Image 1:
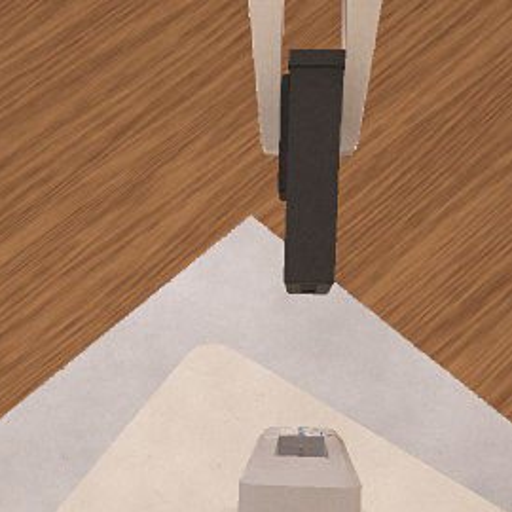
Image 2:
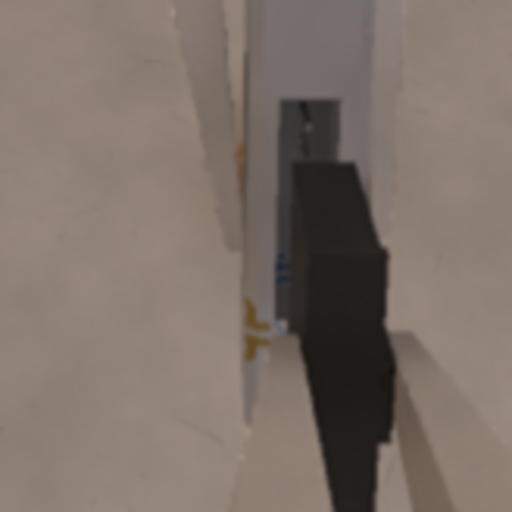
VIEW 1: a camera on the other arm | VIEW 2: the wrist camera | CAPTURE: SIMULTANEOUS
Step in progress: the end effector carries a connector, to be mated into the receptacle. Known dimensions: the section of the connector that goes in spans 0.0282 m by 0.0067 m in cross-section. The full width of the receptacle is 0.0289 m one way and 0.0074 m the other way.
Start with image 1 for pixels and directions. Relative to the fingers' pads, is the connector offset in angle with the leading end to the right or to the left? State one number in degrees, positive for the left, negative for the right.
0
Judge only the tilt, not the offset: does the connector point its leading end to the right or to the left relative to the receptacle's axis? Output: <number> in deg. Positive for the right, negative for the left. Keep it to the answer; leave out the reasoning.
0
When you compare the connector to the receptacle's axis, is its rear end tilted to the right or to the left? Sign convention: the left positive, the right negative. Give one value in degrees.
0
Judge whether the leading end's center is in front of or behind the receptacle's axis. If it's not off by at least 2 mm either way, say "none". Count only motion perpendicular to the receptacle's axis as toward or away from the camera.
none
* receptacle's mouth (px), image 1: [301, 445]
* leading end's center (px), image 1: [308, 289]
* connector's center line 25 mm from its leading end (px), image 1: [314, 112]
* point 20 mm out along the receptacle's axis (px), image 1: [306, 310]
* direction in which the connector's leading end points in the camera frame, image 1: [-0.02, 0.99, 0.13]
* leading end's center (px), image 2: [319, 284]
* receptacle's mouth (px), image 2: [306, 212]
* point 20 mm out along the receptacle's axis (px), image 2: [318, 274]
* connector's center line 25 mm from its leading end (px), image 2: [338, 385]
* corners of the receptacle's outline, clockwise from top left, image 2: [279, 98], [341, 98], [332, 320], [274, 320]
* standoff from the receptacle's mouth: 23.0 mm
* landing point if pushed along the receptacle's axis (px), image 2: [305, 212]
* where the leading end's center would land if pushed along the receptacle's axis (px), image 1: [302, 445]
